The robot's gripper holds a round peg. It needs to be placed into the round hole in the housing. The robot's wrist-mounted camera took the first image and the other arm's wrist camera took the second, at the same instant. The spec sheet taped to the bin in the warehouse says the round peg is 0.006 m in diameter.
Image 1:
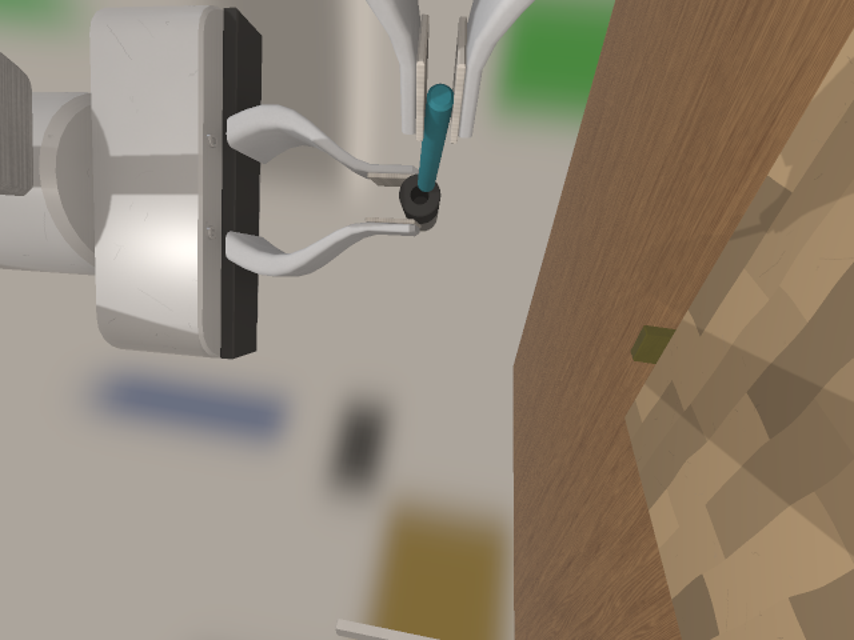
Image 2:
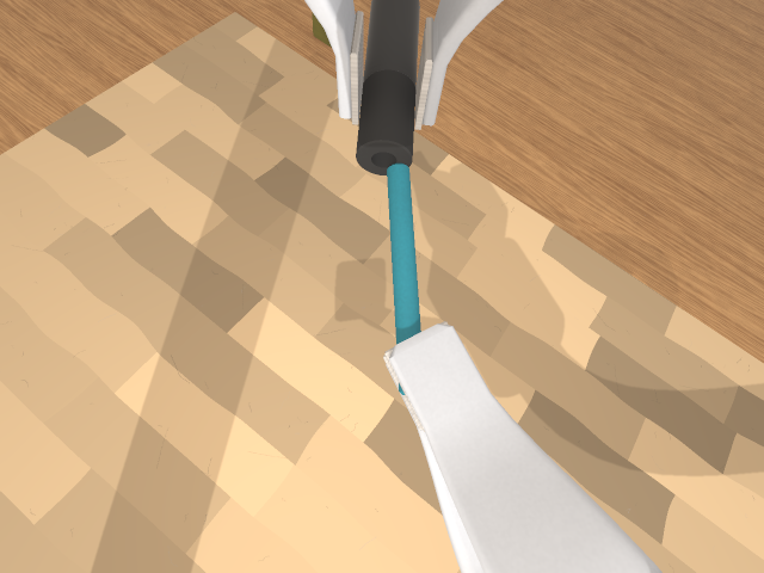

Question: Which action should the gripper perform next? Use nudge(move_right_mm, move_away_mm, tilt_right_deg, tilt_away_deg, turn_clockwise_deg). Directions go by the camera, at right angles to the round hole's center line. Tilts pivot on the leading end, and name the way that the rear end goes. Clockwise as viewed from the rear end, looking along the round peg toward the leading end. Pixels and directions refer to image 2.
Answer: nudge(-3.8, -2.1, -6, -3, 0)
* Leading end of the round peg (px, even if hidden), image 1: [426, 184]
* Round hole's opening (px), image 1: [419, 195]
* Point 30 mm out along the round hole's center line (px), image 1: [417, 175]
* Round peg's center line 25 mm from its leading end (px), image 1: [430, 156]
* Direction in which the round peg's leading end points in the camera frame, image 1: [-0.06, 0.00, 1.00]
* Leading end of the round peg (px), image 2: [397, 167]
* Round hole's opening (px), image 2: [384, 160]
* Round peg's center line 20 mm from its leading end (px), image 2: [402, 238]
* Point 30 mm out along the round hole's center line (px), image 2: [375, 268]
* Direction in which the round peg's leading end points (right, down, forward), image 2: [-0.05, -0.97, 0.24]
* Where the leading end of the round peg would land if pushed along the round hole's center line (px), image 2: [398, 166]
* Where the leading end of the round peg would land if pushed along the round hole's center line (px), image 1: [426, 184]
